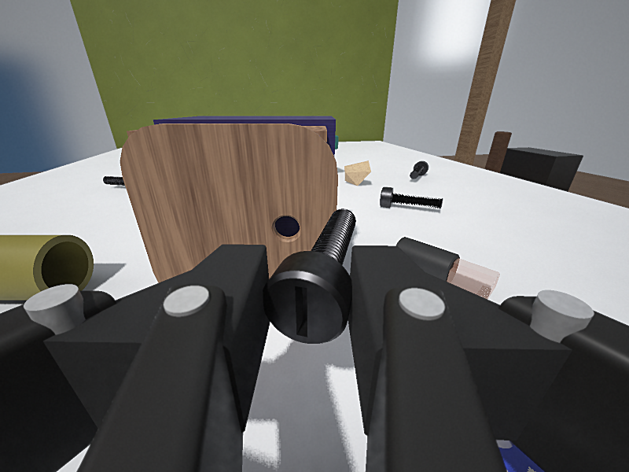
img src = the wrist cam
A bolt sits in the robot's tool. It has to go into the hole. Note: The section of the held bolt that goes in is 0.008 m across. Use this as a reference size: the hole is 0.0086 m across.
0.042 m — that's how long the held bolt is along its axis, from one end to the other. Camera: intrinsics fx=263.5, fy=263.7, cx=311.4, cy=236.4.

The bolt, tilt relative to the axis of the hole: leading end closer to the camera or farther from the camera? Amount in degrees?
0.1 degrees farther

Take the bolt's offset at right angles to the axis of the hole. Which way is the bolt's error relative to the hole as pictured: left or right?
Right

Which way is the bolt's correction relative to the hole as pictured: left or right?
Left

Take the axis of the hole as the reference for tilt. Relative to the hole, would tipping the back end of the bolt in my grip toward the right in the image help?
Yes

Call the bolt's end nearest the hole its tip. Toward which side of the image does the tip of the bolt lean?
Right

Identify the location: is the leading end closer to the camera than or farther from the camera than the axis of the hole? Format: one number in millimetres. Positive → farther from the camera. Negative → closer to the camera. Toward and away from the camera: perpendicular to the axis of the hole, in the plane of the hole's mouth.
-5.8

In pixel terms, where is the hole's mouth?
[286, 228]

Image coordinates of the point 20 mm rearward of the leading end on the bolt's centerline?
[329, 251]

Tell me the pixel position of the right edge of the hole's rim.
[299, 229]

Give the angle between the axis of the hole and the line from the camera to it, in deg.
25.5

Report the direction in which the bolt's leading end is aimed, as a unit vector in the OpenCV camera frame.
[0.27, -0.42, 0.87]

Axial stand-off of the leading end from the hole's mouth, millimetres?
4.8 mm

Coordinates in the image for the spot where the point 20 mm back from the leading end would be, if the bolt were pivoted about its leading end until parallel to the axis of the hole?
[350, 253]

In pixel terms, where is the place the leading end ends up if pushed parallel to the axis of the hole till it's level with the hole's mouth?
[342, 214]

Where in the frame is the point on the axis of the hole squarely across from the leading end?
[285, 235]
